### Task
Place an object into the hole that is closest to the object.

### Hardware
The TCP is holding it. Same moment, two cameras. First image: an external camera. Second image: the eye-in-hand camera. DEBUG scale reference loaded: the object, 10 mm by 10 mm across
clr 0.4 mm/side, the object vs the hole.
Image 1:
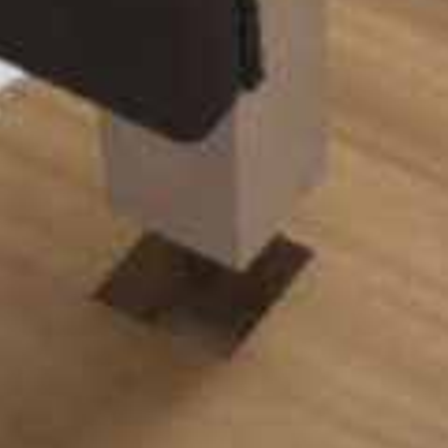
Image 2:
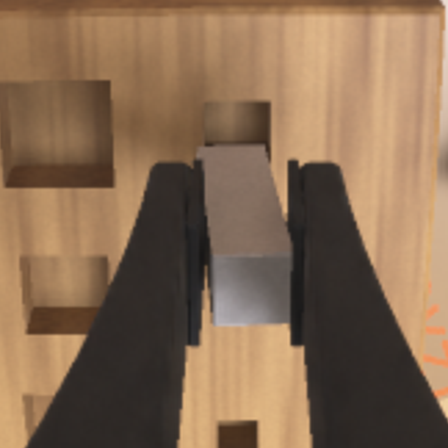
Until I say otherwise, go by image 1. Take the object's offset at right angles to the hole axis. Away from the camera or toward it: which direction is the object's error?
Toward the camera.

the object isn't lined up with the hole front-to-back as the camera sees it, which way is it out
forward, toward the camera

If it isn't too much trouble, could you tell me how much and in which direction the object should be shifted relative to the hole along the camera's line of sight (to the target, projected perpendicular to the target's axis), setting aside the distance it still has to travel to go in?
3 mm away from the camera

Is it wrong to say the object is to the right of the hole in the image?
No

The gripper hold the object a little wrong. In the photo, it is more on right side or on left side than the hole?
Right side
